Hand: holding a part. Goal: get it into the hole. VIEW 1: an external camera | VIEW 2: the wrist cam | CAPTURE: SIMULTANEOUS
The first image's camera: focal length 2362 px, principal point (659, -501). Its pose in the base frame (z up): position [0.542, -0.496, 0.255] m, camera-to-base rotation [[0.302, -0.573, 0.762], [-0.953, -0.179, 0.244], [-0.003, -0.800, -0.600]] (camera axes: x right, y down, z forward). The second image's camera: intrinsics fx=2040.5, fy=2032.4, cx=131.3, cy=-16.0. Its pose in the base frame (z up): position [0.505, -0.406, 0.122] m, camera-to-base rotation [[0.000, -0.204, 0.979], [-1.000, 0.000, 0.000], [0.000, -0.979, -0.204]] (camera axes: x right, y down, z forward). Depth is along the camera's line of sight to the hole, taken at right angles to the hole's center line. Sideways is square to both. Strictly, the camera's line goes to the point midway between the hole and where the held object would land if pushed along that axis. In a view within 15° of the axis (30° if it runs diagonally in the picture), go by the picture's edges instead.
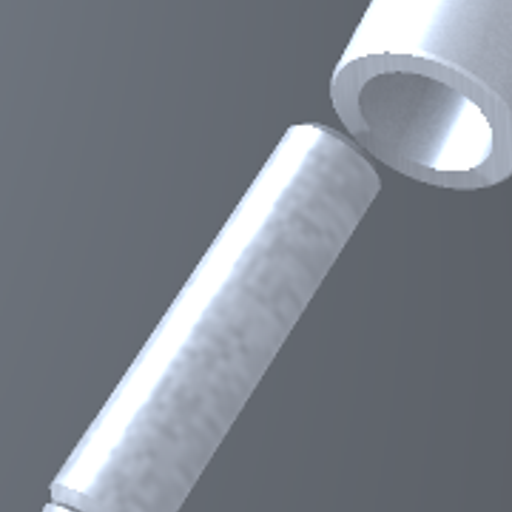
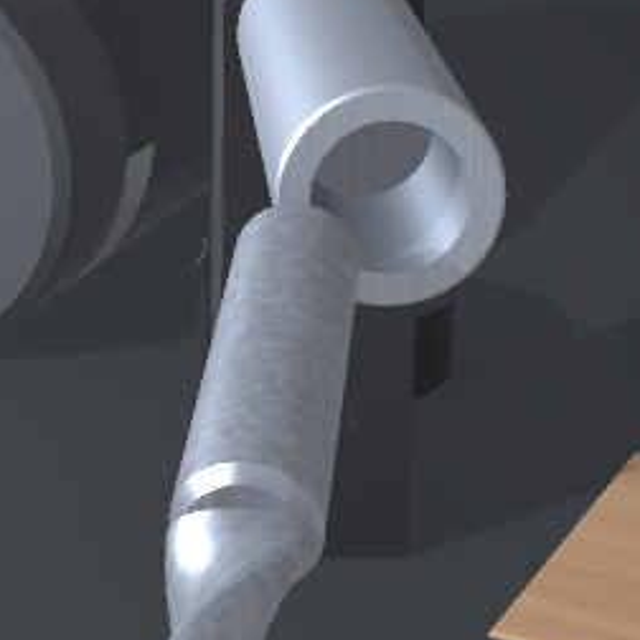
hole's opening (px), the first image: (425, 121)
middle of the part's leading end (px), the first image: (339, 150)
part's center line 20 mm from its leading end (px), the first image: (225, 326)
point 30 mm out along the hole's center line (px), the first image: (296, 384)
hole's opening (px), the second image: (390, 198)
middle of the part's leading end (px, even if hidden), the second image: (298, 253)
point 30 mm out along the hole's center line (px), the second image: (441, 323)
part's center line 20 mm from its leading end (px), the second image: (275, 375)
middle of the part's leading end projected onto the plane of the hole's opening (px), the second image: (295, 241)
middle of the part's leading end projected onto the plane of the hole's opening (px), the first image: (351, 127)

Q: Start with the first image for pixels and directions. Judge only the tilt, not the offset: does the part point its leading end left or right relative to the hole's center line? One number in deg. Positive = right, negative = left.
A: +5.6

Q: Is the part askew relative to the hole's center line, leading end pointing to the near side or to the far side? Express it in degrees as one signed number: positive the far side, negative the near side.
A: -12.2

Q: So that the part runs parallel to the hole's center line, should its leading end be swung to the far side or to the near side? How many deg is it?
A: far side, 12.2 deg

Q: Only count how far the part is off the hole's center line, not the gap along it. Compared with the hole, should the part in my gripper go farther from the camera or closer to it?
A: It should go closer to the camera.

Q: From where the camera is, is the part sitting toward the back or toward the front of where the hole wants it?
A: back

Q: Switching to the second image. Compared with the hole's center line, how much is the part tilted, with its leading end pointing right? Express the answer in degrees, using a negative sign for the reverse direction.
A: +12.0

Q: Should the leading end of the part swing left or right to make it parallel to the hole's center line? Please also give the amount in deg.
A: left, 12.0 deg
